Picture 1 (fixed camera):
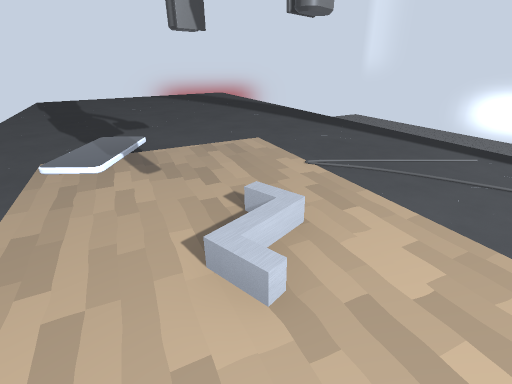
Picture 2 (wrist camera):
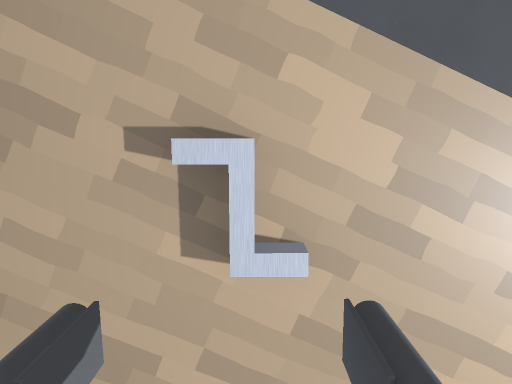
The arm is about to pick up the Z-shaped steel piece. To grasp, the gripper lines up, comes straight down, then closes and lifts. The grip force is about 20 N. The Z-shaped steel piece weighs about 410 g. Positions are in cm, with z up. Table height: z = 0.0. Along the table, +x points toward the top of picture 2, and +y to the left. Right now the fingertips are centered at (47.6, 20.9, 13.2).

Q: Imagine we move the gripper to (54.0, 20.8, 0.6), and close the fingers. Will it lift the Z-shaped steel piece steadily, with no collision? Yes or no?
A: No

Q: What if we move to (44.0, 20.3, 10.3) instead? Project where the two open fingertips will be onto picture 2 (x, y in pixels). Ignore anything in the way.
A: (158, 376) and (337, 375)

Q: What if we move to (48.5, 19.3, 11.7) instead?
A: (168, 280) and (379, 278)

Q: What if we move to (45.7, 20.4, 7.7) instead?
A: (168, 302) and (321, 301)
